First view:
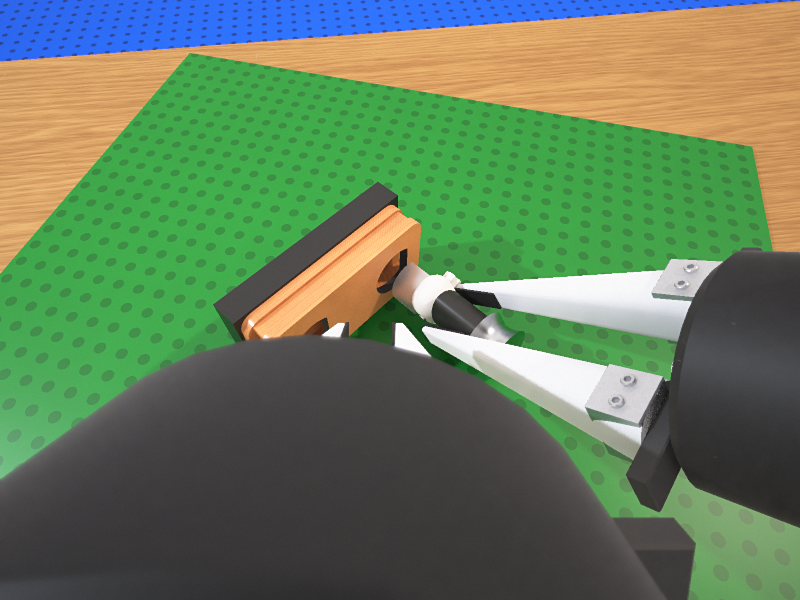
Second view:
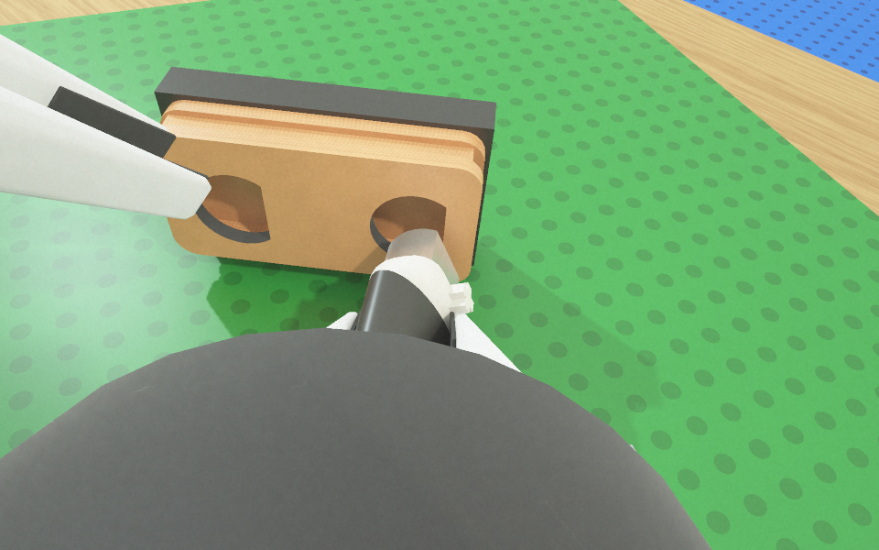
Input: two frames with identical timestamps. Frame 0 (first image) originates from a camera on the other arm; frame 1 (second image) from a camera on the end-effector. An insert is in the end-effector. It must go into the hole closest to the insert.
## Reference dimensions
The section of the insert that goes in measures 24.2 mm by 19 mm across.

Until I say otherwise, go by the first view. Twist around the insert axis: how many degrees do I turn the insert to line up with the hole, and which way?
23.7°, clockwise

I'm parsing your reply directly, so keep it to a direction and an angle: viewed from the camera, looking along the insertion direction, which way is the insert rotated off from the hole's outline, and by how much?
counterclockwise 23.7°

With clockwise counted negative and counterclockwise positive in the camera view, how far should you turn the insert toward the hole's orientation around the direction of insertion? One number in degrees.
-23.7°

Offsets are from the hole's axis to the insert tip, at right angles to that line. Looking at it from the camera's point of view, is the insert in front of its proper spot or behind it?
behind

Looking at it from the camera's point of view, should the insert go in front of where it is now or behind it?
front

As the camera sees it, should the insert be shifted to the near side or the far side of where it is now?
the near side

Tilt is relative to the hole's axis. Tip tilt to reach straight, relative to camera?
1.8° toward the camera.

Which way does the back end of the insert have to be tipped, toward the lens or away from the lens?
Away from the lens
